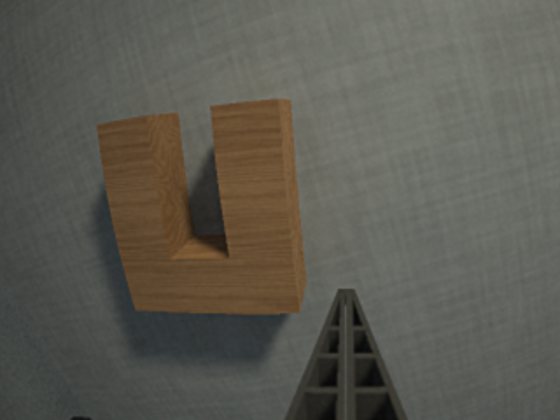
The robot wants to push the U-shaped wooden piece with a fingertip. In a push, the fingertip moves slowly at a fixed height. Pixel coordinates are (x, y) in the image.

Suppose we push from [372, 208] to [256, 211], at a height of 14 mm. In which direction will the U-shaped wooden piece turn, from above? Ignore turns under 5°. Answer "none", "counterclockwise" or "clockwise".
none
